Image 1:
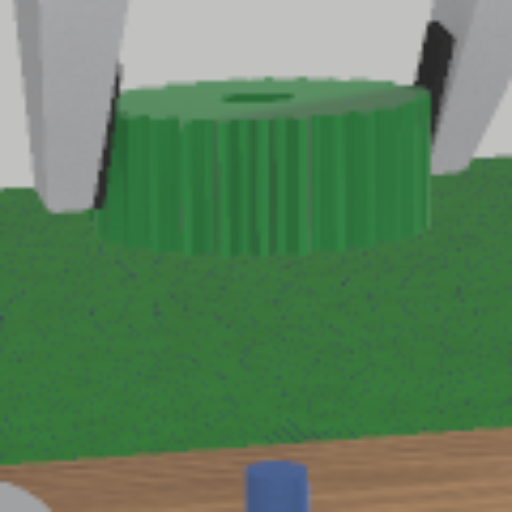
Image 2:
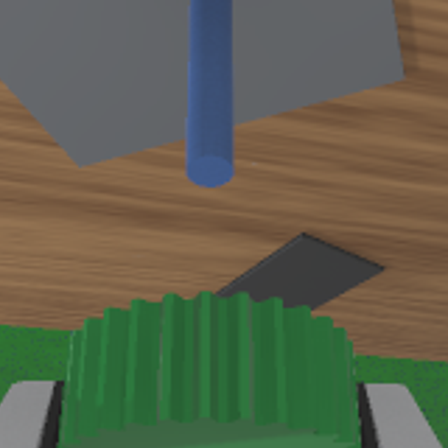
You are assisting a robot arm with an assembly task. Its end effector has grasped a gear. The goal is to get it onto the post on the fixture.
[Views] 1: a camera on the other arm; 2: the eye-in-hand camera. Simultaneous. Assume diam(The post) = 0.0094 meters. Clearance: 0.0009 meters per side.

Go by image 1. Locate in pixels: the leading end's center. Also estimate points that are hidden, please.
(258,224)
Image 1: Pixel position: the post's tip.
(276,469)
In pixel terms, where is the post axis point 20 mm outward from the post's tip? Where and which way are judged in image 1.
(275,342)
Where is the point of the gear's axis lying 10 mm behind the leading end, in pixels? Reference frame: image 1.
(257,158)
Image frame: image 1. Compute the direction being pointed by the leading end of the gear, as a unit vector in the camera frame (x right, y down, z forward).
[0.05, 0.97, 0.23]
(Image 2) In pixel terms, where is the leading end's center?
(211,358)
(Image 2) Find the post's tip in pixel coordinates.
(209,172)
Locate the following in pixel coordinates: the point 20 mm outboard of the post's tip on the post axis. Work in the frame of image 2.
(209,261)
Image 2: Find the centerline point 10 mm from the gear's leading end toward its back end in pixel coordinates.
(210,411)
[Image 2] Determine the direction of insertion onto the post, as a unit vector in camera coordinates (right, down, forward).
[0.00, -0.93, 0.38]
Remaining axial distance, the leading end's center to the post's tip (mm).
37.3 mm
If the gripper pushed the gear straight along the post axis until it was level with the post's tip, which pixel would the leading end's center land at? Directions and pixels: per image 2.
(212,186)
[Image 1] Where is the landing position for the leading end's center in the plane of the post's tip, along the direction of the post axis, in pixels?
(261,462)
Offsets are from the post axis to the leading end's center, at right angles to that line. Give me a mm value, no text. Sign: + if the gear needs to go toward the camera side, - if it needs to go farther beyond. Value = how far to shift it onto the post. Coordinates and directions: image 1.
3.8
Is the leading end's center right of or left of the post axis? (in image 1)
Left
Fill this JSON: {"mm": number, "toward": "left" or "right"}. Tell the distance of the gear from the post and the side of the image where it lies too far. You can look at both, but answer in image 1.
{"mm": 2.3, "toward": "left"}
